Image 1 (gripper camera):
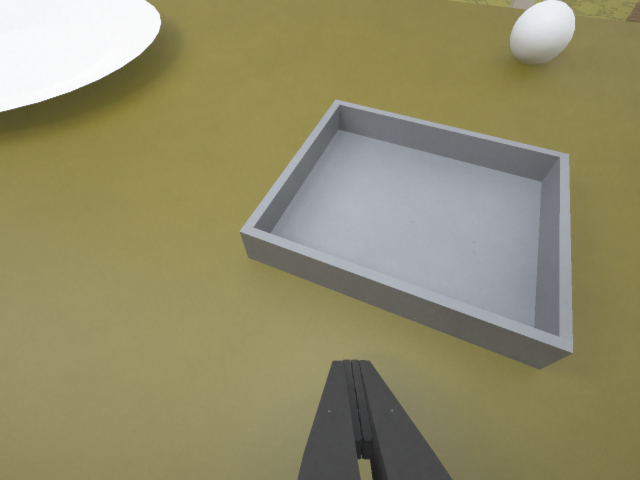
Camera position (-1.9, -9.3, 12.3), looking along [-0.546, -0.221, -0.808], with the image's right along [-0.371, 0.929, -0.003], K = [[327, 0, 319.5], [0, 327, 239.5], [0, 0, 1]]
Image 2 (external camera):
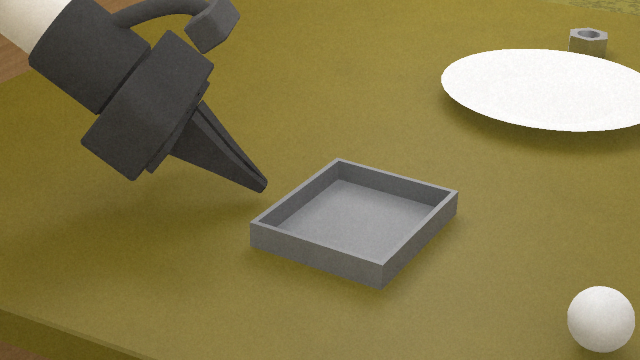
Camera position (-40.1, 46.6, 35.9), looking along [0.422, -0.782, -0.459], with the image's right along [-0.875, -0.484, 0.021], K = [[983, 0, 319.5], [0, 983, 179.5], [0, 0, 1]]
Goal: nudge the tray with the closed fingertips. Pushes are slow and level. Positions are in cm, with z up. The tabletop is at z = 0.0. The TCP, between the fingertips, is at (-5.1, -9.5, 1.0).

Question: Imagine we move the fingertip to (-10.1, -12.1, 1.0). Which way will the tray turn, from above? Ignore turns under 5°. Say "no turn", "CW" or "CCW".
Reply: CW

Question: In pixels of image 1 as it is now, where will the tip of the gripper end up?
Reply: (329, 233)

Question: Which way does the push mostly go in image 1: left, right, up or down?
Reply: up
